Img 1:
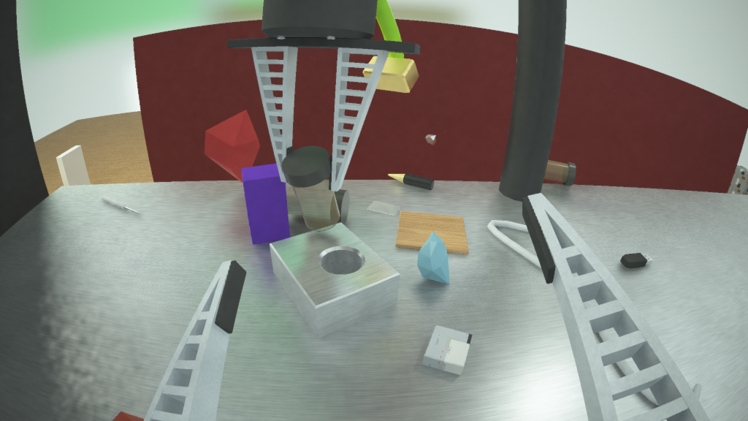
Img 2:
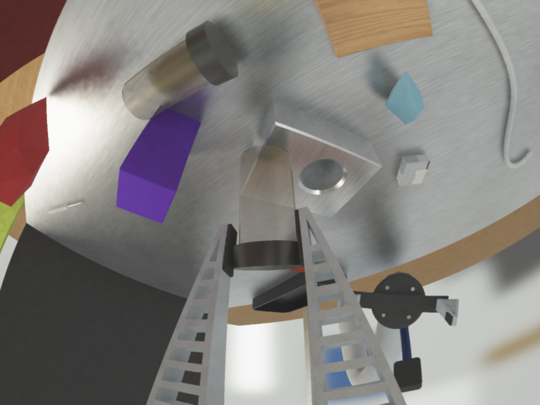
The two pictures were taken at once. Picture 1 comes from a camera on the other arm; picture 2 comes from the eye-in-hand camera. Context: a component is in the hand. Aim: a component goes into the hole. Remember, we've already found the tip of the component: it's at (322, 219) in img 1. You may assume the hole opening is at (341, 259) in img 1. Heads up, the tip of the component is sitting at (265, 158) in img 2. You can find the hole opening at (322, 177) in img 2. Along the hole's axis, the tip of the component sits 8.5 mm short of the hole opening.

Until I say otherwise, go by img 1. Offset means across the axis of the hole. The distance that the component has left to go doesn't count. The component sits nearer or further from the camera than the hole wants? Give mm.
Further, 42.4 mm.
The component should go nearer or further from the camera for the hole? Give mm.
Nearer, 42.4 mm.
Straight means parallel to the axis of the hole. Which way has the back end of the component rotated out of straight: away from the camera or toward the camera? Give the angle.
Toward the camera, 15°
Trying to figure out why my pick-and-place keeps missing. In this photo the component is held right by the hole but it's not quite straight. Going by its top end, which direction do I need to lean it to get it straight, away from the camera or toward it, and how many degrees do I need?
Away from the camera, 15°
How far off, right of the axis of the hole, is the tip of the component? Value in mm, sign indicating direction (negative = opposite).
-12.9
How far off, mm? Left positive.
12.9 mm
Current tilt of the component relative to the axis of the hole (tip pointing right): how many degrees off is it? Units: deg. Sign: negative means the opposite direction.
10
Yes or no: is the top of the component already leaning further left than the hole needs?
yes
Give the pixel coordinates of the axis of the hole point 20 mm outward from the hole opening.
(341, 235)
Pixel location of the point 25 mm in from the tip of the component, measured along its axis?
(315, 195)
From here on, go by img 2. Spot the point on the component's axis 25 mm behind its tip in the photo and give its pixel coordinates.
(267, 201)
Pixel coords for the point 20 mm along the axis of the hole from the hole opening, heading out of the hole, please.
(327, 201)
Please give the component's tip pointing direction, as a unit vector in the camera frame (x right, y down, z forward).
[-0.04, -0.94, 0.35]
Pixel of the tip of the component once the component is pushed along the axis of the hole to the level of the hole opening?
(265, 148)
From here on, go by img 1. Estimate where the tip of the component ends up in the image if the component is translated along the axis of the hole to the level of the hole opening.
(323, 228)
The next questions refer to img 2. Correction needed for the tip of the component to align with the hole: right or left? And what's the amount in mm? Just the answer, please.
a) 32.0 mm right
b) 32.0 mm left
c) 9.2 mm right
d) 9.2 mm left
a
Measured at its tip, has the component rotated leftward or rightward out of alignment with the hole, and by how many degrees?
Rightward, 2°
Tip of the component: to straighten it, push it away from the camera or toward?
Away
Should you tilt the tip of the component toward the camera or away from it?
away
